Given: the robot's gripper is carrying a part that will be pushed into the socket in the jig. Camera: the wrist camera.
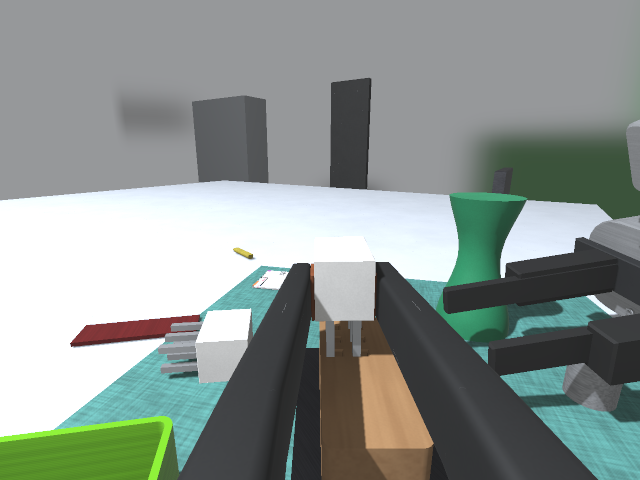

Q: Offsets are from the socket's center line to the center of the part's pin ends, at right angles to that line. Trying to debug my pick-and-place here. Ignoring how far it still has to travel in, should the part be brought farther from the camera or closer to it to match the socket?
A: Farther
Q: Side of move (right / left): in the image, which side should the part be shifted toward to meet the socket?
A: Right
